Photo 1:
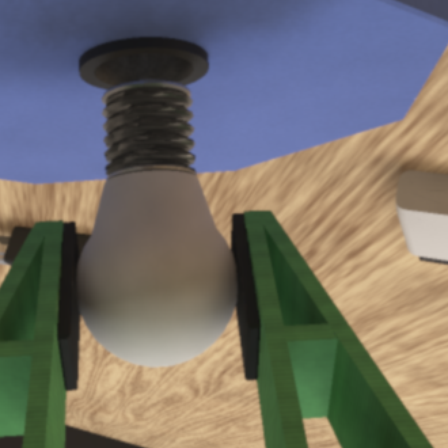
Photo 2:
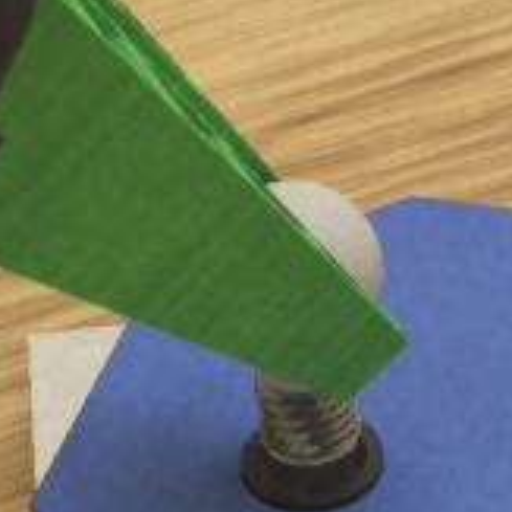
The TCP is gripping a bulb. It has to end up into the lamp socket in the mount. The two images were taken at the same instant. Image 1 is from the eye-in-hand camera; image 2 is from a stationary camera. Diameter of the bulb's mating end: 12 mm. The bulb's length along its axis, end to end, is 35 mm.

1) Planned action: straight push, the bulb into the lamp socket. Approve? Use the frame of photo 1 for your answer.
Yes. It's lined up and straight, so push it straight in.
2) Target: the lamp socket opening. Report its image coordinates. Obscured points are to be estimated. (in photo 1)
(144, 71)
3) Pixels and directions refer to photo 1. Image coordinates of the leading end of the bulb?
(146, 93)
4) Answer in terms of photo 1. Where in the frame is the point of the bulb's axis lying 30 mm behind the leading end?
(159, 325)
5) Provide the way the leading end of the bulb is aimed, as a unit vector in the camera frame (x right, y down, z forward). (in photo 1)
[-0.06, -0.96, 0.28]
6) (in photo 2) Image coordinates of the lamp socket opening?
(311, 456)
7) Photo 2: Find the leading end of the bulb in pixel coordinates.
(310, 436)
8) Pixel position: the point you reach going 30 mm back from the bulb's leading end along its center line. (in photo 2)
(290, 233)
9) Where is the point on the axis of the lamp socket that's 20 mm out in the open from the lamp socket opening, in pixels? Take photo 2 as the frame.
(299, 325)
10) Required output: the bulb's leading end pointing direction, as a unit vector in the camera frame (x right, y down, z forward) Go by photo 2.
[0.04, 0.75, 0.66]
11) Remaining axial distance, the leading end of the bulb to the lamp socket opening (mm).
3 mm
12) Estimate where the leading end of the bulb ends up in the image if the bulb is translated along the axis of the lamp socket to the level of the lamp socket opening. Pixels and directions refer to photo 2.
(312, 454)
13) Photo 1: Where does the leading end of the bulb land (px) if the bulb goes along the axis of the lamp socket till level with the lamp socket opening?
(145, 72)
